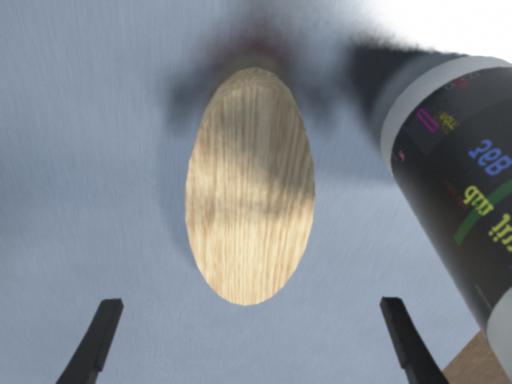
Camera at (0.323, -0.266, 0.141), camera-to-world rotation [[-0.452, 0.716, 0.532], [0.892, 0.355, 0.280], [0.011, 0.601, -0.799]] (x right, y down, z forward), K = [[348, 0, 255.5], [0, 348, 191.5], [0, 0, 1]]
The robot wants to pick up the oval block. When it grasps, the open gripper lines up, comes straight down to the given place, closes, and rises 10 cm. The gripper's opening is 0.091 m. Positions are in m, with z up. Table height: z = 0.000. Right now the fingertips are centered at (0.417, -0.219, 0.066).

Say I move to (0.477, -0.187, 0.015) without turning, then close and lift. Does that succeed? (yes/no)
no

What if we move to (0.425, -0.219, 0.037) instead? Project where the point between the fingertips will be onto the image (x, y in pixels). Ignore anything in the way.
(242, 254)

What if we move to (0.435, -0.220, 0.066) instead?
(227, 327)

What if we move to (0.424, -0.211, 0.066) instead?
(261, 317)

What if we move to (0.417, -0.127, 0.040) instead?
(420, 305)

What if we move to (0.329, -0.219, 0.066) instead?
(429, 83)

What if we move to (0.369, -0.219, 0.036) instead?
(313, 153)

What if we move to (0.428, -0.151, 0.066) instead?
(384, 358)

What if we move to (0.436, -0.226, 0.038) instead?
(218, 266)
